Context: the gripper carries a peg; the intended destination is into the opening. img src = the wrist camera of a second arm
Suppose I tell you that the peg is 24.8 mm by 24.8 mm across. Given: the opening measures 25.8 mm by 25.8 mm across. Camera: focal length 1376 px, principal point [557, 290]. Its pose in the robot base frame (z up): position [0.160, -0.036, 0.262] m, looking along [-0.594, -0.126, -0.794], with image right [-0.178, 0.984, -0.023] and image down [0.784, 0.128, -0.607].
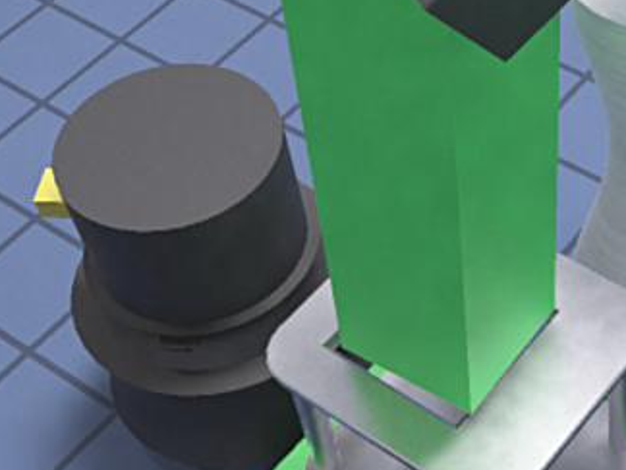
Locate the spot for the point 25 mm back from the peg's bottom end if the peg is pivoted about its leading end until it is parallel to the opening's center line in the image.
[435, 227]
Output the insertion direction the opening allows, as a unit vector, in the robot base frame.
[0.00, 0.00, -1.00]
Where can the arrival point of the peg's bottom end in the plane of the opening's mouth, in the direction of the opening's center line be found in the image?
[450, 334]
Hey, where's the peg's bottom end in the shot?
[449, 327]
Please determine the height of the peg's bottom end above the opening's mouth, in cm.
0.19 cm
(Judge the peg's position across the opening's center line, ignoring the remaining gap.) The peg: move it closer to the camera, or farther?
Farther
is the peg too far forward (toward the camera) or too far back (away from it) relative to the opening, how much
too far forward, 1.4 mm
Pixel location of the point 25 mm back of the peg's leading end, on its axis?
[441, 222]
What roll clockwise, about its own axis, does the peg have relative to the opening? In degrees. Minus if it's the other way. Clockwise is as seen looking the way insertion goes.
-4
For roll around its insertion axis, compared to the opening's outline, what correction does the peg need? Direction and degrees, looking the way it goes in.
Clockwise 4°
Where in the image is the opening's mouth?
[441, 328]
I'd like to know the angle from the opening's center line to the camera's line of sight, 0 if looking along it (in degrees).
36°
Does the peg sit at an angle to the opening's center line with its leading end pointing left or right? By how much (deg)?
Left, 2°
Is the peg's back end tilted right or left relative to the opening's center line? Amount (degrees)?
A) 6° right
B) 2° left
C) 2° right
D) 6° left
C
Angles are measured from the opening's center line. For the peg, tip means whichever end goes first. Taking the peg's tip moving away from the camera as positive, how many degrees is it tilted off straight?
-2°
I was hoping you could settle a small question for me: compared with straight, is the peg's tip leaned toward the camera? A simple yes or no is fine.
Yes
